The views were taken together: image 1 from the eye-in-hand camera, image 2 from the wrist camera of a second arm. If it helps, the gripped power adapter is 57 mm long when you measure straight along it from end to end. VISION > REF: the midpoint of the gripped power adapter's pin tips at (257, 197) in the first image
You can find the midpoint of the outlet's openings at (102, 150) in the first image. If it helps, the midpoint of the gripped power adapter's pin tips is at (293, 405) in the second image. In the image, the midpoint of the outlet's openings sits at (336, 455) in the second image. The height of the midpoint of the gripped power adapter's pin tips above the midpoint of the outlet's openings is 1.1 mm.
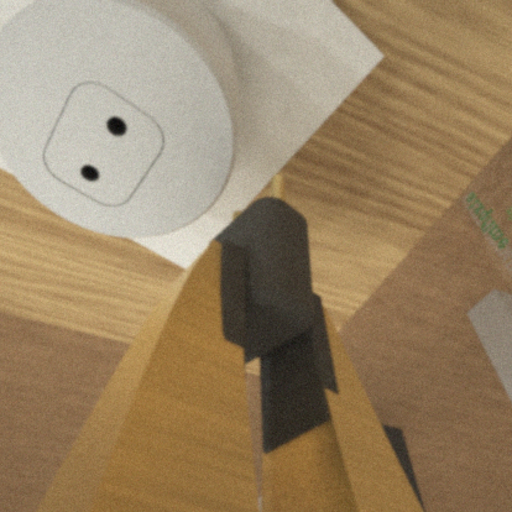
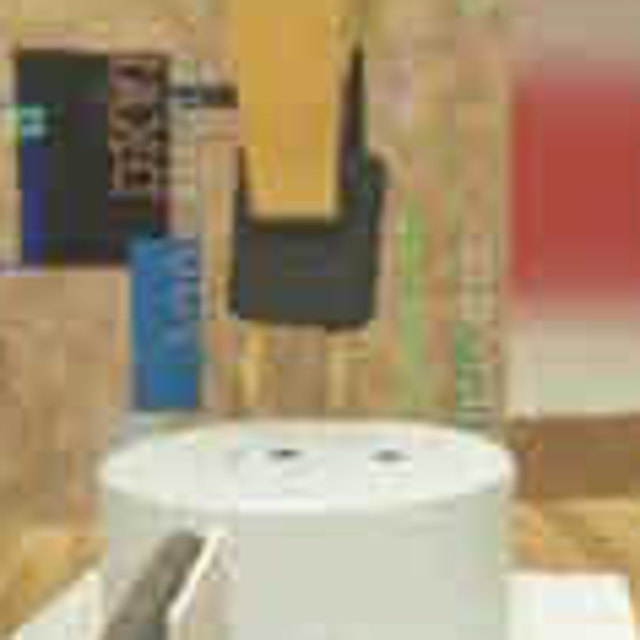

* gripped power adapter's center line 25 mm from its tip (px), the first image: (254, 249)
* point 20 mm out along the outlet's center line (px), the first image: (86, 185)
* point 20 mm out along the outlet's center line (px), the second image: (335, 346)
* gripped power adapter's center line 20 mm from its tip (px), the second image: (301, 315)
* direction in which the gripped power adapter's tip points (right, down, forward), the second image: [-0.10, 0.99, 0.10]
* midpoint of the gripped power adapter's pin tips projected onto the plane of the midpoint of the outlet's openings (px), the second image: (293, 410)
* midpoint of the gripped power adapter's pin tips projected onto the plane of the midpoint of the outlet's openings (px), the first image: (257, 195)
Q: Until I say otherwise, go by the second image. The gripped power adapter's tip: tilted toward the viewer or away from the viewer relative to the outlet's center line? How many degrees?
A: 1° away
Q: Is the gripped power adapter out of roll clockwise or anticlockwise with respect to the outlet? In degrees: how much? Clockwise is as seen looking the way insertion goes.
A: 3° clockwise
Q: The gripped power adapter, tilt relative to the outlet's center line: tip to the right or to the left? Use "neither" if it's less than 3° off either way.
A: left
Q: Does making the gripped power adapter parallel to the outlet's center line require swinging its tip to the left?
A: no
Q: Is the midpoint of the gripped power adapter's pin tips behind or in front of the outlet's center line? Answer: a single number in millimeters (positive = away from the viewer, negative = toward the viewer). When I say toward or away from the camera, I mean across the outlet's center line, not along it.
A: 49.6
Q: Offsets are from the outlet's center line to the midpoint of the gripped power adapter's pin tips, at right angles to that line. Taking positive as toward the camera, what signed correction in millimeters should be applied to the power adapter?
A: +49.6 mm
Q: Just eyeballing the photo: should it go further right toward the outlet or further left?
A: It should go further right.
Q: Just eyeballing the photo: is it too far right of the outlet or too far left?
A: It's too far left.
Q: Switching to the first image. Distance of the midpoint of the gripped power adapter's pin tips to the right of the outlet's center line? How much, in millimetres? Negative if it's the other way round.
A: 50.2
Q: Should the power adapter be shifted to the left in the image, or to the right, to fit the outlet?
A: It should be shifted to the left.
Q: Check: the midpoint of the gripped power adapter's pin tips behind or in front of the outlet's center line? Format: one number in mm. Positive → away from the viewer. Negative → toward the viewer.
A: 2.9
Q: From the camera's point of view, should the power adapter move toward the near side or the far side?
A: Toward the near side.
